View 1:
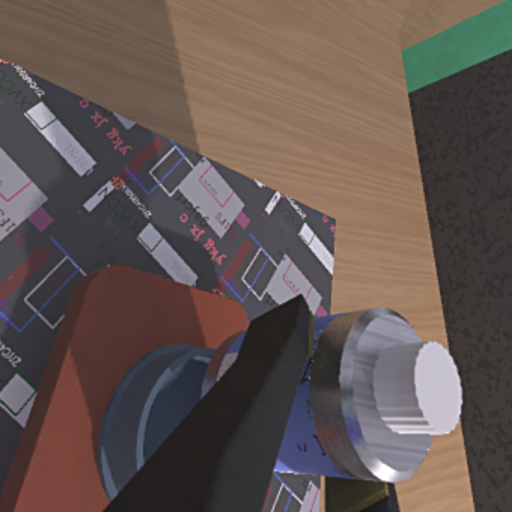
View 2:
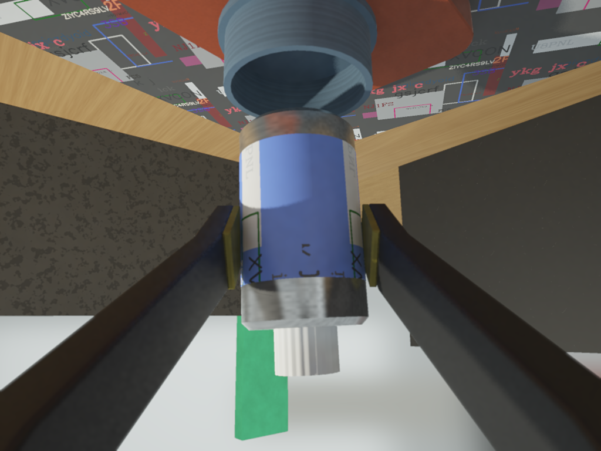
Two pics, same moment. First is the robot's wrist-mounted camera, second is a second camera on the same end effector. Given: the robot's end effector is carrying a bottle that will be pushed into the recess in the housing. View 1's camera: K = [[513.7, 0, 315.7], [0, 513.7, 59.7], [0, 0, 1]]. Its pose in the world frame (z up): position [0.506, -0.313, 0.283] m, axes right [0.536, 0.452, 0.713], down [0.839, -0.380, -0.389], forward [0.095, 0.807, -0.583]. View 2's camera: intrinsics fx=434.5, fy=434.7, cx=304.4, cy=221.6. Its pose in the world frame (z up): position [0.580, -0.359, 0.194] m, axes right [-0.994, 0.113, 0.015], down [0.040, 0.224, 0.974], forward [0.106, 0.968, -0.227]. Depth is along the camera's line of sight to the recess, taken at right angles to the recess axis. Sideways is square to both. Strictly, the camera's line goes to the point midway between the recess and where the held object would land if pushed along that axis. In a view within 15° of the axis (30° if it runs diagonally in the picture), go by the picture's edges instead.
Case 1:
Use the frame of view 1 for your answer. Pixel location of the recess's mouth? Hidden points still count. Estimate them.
[202, 429]
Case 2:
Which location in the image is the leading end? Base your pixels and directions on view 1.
[246, 394]
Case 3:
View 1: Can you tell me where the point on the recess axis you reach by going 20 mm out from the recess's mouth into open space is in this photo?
[245, 432]
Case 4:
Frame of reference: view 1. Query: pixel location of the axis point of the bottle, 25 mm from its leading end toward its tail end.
[301, 391]
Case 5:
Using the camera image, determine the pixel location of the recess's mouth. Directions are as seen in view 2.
[298, 91]
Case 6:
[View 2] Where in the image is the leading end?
[296, 132]
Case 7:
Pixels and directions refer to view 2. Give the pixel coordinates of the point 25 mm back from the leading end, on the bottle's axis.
[300, 209]
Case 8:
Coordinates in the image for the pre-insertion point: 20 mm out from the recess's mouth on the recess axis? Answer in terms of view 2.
[299, 157]
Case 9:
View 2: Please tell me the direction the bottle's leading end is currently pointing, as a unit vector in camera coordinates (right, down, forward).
[-0.05, -0.97, 0.24]
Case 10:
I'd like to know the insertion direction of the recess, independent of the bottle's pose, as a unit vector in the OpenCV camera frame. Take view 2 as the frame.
[-0.01, -0.97, 0.23]
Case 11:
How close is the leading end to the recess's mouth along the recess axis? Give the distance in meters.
0.0063 m
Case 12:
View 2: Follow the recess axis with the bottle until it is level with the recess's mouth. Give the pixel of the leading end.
[296, 114]
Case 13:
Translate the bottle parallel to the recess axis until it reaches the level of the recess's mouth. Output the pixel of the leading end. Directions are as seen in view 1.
[234, 394]
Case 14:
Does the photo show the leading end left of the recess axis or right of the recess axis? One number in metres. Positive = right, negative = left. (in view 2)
-0.0007
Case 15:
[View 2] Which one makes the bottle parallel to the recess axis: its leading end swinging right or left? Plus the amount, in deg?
1.9° right
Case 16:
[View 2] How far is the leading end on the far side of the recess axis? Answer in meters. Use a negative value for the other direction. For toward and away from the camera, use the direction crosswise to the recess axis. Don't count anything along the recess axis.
0.0138
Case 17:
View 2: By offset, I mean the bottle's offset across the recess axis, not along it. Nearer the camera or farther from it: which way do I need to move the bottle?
Nearer the camera.
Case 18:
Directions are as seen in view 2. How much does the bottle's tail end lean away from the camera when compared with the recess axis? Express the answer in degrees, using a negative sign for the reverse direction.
-0.9
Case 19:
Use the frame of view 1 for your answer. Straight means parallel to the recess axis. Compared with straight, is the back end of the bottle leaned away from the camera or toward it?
Toward the camera
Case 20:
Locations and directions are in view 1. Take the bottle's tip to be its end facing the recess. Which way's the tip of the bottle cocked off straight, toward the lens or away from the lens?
Away
